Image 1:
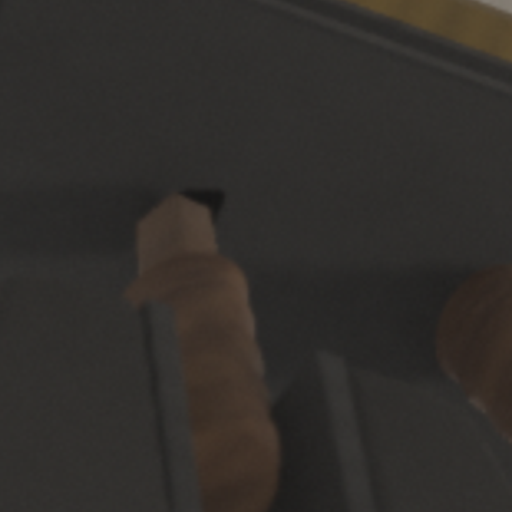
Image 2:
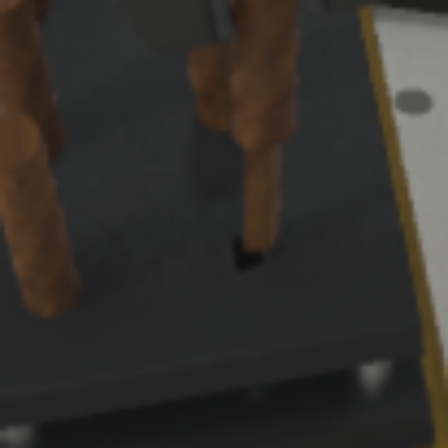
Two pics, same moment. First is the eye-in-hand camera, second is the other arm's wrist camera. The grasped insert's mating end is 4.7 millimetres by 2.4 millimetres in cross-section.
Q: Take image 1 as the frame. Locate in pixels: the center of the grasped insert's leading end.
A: [167, 222]
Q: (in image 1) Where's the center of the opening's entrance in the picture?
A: [190, 223]
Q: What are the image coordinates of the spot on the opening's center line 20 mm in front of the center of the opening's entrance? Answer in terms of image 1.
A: [277, 346]
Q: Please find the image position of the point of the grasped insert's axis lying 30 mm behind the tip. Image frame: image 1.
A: [195, 452]
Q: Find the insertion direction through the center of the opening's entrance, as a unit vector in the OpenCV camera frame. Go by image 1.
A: [-0.12, -0.36, 0.92]
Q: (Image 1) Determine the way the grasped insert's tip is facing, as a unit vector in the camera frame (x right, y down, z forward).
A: [0.05, -0.40, 0.91]
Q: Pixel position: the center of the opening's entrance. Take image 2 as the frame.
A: [247, 252]
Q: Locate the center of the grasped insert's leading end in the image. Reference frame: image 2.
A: [263, 238]
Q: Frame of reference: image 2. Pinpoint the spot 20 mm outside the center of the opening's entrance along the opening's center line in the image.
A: [220, 103]
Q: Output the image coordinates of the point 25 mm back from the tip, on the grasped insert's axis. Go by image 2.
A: [265, 27]
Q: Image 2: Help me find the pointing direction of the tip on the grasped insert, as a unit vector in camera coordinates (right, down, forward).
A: [0.02, 0.66, 0.75]
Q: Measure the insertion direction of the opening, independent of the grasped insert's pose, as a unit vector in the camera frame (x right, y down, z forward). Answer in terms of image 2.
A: [0.16, 0.57, 0.81]
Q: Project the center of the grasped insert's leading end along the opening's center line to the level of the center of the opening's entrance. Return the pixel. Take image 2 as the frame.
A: [265, 249]
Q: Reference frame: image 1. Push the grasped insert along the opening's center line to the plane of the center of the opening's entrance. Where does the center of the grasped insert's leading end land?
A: [162, 214]
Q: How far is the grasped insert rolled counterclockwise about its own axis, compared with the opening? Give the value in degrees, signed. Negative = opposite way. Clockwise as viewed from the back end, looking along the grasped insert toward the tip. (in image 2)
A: -24.6
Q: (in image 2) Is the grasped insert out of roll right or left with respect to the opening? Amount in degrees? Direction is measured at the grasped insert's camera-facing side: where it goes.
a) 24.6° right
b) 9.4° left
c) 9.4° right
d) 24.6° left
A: d
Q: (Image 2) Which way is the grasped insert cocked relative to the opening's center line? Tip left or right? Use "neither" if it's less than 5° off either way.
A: Left
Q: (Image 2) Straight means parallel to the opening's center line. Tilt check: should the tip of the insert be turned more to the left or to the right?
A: right
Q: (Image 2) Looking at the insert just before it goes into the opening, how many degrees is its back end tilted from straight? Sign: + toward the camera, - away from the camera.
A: -5.5°
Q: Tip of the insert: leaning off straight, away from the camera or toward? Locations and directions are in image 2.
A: Toward
